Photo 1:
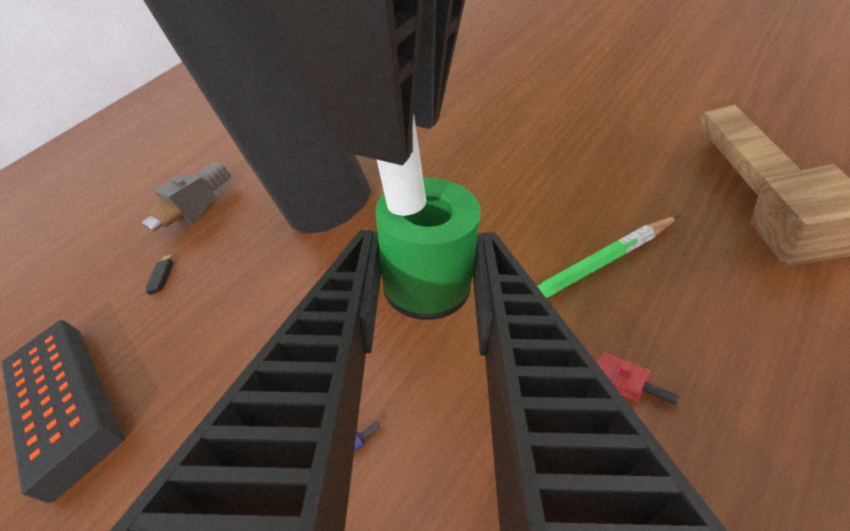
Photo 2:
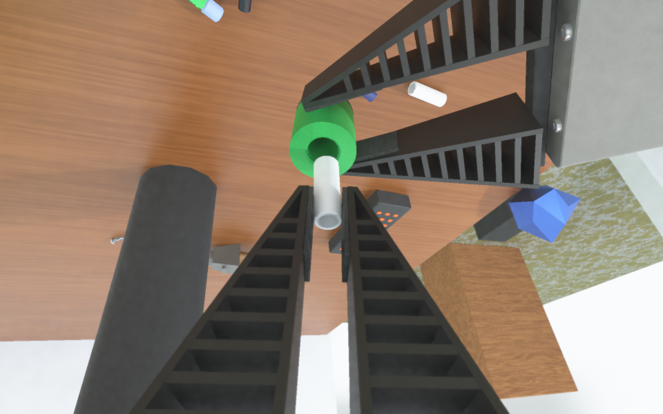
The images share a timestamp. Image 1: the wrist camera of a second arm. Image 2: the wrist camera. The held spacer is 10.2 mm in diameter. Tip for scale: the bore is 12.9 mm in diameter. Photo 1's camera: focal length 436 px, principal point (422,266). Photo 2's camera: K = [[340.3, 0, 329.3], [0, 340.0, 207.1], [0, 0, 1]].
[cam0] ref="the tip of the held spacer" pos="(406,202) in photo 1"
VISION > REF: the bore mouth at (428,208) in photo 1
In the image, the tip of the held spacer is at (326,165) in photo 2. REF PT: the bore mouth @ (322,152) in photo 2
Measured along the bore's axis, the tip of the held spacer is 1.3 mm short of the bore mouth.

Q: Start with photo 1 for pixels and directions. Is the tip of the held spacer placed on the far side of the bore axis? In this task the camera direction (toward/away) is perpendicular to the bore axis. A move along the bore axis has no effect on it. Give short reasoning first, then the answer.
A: Photo 1: leading end at (406,202), bore at (428,208)
Photo 2: leading end at (326,165), bore at (322,152)
Let g be the gap along the axis, d the offset away from photo 1's camera, and s the offset to the right in photo 1
s ≈ -5.6 mm
In photo 1 it looks 1.4 mm out along the axis: 0.78 g + 0.63 d + 0.02 s = 1.4
In photo 2 it looks 1.6 mm across the axis (right is positive): -0.91 d - 0.42 s = 1.6
Solving: g = 1.3 mm, d = 0.8 mm
So: Yes
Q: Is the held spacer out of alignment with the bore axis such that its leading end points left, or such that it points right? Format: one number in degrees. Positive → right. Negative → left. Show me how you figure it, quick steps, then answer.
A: Leading end at (406,202)
10 mm back along its center line: (400,170)
If it were straight, that would be at (405,170)
The difference has a component of 5.1 px left
At about 4.11 px/mm, that's 5.1 / 4.11 = 1.2 mm
Its back end leans asin(1.2 / 10) = 7° that way, so its leading end points right
So: 7
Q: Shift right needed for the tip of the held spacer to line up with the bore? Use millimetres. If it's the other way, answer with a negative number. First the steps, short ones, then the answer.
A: Leading end at (406,202), bore at (428,208)
Gap along the axis ≈ 1.3 mm
Pushed straight in, it lands at (406,206)
Its miss has a component of 21.3 px left
Scale that way ≈ 3.82 px/mm
Offset = 21.3 / 3.82 = 5.6 mm
So: 5.6
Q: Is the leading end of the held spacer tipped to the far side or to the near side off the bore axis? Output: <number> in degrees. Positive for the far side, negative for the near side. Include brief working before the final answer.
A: If it were straight, the held spacer would be seen about 52° from end-on
It's seen about 53° from end-on
Its back end leans 53 - 52 = 1° to the far side, so its leading end points to the near side
So: -1
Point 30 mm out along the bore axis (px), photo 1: (430,97)
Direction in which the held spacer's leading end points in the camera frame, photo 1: [0.12, 0.69, 0.72]
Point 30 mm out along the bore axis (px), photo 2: (320,200)
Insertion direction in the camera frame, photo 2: [0.01, -0.67, 0.74]
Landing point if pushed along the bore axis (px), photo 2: (326,163)
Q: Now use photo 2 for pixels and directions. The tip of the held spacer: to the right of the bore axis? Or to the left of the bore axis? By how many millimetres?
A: Right, 1.6 mm
